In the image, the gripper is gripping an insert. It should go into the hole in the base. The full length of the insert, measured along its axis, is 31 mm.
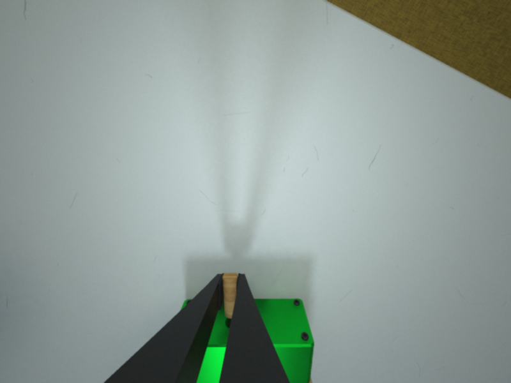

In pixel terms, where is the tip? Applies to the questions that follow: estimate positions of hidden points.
[231, 312]

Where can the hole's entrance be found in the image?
[232, 321]

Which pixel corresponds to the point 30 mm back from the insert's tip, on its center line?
[230, 276]

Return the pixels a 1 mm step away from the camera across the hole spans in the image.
1.3

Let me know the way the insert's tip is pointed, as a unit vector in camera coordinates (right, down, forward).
[0.00, 0.96, 0.28]

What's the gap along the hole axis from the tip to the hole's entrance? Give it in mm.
8 mm

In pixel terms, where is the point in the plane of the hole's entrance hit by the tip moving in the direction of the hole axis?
[232, 321]

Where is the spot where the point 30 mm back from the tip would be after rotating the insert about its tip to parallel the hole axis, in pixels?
[230, 276]

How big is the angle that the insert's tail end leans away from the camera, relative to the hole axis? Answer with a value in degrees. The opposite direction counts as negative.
0
